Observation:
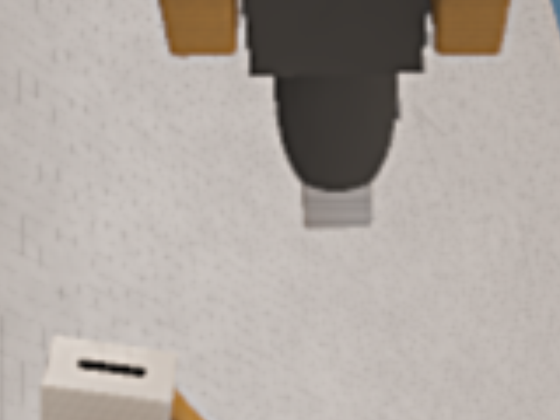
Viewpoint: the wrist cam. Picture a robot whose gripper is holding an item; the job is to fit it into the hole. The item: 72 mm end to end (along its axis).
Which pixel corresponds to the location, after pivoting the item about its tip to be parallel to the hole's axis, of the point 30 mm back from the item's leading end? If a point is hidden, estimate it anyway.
(390, 32)
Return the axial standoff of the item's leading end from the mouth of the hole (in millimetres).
28.7 mm
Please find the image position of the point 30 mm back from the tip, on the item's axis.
(335, 77)
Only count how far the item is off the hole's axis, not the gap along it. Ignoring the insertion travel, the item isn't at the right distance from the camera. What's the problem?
It's too far from the camera.
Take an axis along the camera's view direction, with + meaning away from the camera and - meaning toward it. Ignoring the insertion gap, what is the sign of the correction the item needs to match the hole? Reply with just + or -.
-
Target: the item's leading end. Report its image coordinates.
(337, 223)
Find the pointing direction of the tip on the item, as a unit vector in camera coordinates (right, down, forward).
[-0.01, 0.42, 0.91]
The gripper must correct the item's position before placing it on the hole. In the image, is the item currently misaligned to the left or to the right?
To the right
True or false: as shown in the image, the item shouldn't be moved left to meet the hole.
False
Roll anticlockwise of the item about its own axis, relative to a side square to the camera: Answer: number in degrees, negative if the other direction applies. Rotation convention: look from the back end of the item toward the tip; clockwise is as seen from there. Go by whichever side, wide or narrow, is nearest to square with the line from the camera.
1.1
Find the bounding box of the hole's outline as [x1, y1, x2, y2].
[77, 358, 145, 377]
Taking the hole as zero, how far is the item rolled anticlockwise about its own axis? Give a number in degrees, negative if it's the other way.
2.5
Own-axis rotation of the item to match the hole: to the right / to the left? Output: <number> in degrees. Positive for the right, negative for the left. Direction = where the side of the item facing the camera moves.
-2.5
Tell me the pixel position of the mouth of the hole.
(111, 368)
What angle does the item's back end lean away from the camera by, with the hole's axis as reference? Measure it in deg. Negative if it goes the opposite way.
-18.9
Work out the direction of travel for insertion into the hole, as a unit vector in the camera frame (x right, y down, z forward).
[-0.23, 0.66, 0.71]
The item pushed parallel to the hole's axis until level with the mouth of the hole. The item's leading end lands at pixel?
(299, 361)
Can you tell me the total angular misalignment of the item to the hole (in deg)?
21.9°
